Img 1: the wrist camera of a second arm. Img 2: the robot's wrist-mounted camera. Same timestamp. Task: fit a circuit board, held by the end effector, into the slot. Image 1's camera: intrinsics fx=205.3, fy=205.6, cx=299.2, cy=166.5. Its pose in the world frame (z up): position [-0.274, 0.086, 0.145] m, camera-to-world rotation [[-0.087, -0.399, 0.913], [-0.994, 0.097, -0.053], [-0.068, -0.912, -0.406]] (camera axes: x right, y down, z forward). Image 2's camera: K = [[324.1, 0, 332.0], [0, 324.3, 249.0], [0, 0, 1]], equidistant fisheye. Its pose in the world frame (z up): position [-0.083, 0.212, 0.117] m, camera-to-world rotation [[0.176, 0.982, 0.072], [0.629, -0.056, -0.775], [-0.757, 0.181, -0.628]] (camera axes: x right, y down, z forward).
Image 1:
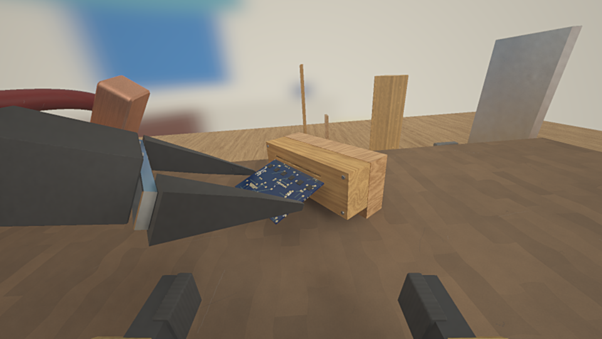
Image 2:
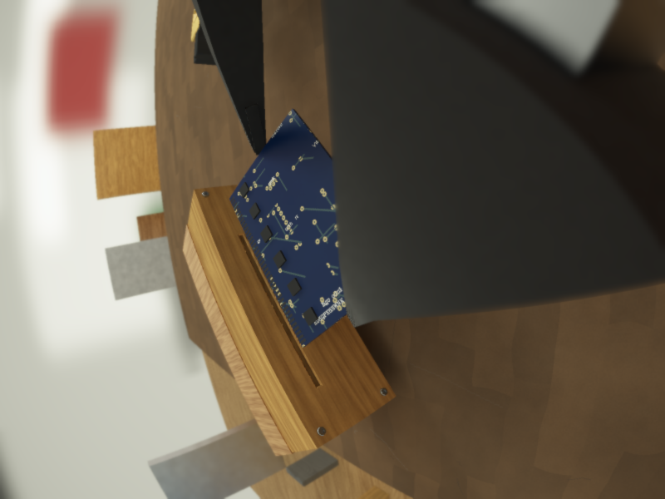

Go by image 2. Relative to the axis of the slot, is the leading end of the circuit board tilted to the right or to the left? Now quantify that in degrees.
9.8 degrees left

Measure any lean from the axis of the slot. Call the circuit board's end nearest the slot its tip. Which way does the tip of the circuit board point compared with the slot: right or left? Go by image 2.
Left

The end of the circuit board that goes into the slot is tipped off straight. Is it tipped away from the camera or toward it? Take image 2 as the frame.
toward

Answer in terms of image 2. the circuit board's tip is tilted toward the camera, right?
yes

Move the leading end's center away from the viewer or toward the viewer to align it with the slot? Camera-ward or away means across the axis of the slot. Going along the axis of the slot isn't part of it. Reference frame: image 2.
Toward

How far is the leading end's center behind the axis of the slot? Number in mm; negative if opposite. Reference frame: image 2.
8
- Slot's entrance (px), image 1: (295, 165)
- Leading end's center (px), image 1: (296, 169)
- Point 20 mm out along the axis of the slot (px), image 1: (281, 170)
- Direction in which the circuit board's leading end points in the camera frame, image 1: [0.73, -0.54, 0.41]
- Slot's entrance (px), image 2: (275, 304)
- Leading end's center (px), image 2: (261, 265)
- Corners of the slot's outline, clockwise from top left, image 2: (240, 237), (243, 236), (319, 381), (315, 383)
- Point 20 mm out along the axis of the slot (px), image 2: (289, 283)
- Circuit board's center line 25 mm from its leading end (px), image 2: (291, 229)
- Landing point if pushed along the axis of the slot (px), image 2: (255, 277)
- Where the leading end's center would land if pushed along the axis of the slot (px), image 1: (304, 166)
